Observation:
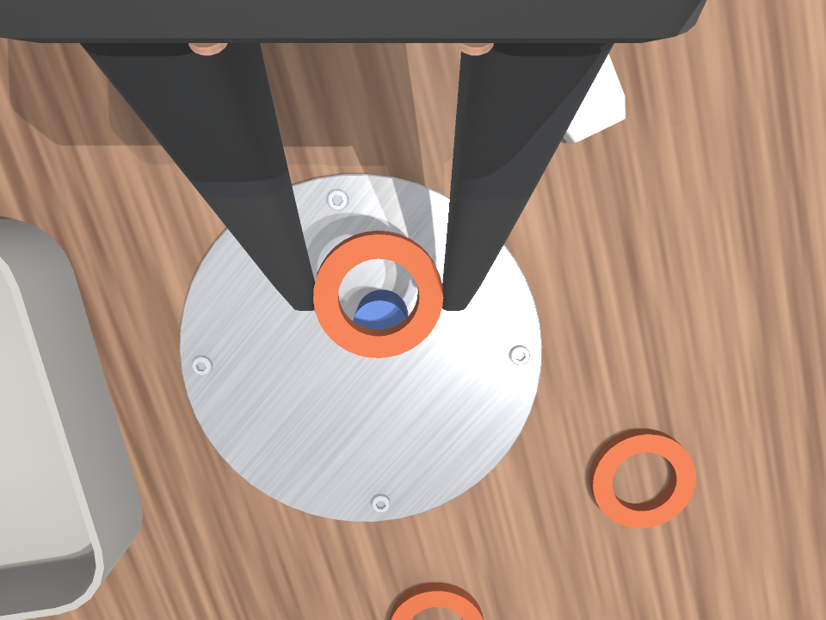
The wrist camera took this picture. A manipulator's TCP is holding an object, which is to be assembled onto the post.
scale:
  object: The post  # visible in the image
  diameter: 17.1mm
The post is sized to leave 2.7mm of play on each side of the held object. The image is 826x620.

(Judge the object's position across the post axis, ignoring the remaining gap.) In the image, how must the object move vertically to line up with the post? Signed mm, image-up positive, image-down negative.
-13.0 mm

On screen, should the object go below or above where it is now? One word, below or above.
below

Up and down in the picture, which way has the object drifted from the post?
Up

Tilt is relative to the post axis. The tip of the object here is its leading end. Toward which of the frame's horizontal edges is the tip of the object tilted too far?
Toward the top edge

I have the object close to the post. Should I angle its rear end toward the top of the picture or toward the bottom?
Top

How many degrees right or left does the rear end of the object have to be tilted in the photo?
4° left.
